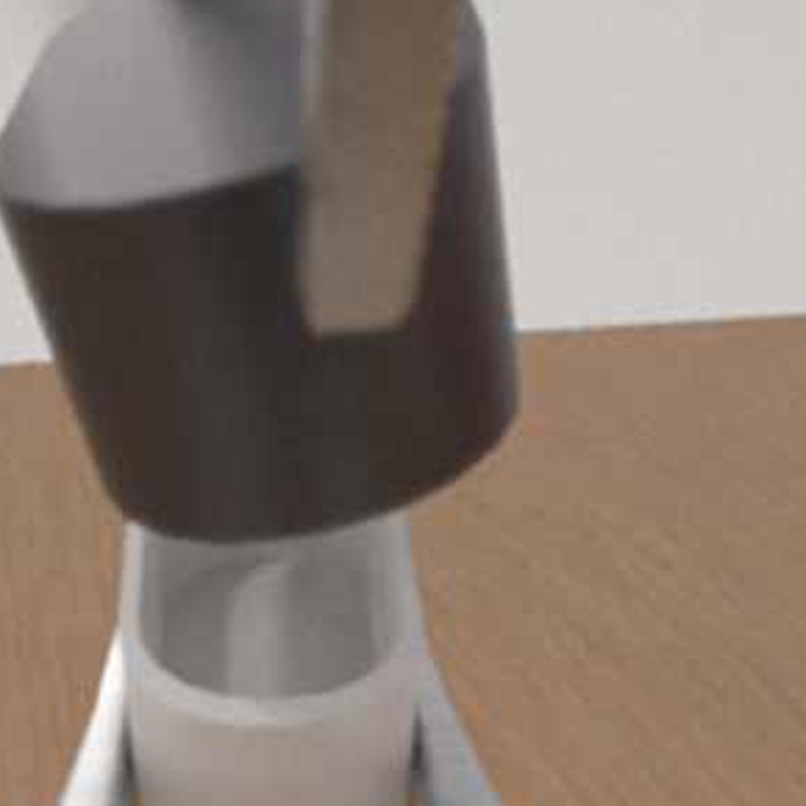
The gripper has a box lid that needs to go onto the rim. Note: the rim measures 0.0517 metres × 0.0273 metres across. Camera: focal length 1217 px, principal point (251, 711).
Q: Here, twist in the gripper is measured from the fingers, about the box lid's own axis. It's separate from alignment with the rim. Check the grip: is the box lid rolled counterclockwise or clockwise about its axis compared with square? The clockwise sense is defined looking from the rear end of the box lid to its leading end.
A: clockwise

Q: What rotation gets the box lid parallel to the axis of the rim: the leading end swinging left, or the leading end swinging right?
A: left

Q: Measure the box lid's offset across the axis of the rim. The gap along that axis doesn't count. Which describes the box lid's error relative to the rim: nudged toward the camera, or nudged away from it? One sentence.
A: It's nudged away from the camera.

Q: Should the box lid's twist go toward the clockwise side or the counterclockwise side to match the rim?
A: counterclockwise

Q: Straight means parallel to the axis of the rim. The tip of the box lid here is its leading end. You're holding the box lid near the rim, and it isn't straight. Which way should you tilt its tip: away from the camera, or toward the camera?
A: away

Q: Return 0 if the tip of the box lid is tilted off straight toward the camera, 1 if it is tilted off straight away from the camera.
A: 0

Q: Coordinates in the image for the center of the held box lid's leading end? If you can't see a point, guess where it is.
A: (304, 343)

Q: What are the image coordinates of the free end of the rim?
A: (266, 535)

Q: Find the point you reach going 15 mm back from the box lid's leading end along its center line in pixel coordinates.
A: (264, 169)

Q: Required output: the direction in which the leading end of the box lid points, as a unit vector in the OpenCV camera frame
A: [0.24, 0.71, 0.66]

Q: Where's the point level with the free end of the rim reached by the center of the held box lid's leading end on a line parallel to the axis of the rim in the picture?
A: (301, 529)

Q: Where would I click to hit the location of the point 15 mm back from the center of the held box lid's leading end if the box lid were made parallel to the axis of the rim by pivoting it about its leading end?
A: (306, 165)

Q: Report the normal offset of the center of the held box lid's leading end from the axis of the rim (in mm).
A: 3.6
